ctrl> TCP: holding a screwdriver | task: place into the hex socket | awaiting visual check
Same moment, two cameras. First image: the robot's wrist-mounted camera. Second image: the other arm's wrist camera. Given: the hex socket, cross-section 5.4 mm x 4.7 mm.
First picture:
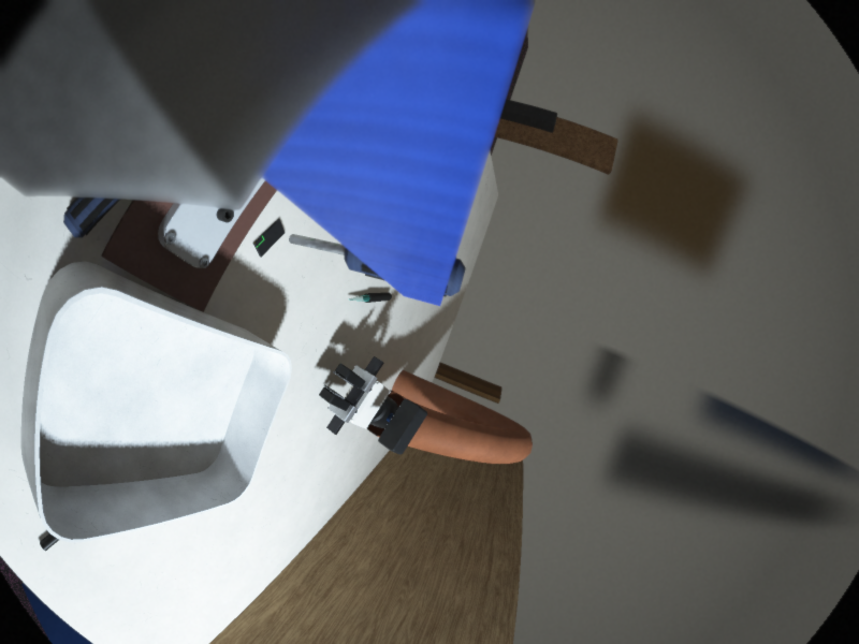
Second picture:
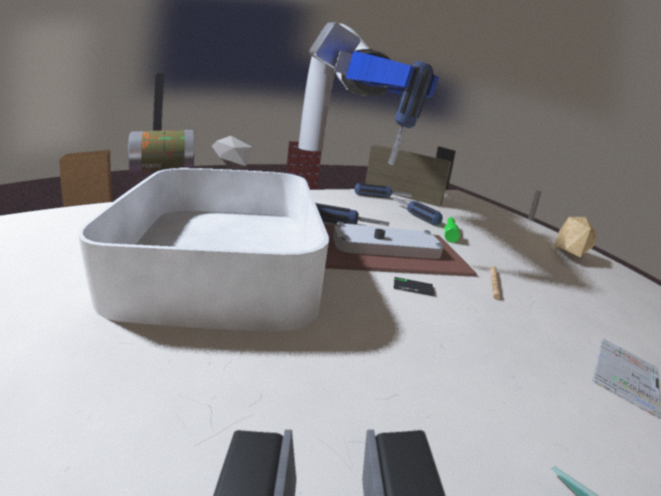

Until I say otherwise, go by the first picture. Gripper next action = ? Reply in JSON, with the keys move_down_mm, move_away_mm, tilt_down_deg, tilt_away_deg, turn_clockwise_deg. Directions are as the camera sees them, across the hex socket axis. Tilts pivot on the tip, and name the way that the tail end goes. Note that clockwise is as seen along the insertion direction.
{"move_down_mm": -2.1, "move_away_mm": -0.5, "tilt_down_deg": 5, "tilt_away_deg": -9, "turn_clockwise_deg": 0}

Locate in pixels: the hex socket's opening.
[228, 215]

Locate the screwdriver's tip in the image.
[291, 238]

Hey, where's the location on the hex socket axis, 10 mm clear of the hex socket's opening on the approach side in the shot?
[237, 217]

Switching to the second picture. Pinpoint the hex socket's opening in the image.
[380, 230]

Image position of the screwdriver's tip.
[390, 164]

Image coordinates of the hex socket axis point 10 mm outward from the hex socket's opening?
[382, 219]

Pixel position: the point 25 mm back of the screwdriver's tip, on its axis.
[400, 134]

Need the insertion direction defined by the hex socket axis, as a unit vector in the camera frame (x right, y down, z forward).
[-0.12, 0.91, 0.40]

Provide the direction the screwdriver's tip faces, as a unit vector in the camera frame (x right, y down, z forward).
[-0.27, 0.84, 0.48]

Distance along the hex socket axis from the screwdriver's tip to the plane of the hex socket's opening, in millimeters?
57 mm

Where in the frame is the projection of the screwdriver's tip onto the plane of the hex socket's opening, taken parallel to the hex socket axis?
[378, 230]

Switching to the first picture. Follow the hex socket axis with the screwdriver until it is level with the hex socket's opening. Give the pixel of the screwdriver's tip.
[227, 218]

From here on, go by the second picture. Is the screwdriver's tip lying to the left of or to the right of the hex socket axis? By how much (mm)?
1 mm left
